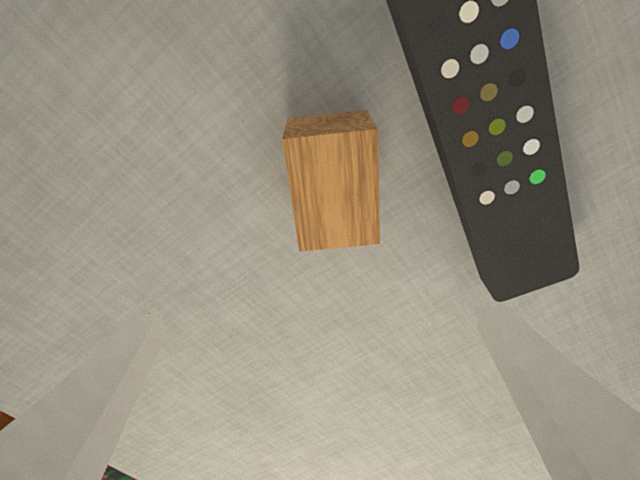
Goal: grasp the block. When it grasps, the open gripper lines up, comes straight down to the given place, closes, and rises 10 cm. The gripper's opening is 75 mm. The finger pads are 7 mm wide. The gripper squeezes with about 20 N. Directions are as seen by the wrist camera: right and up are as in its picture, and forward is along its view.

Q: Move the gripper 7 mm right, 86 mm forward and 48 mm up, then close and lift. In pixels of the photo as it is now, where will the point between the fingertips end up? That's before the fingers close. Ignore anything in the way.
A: [335, 177]

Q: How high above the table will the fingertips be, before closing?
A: 19 mm

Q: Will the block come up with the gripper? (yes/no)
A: yes
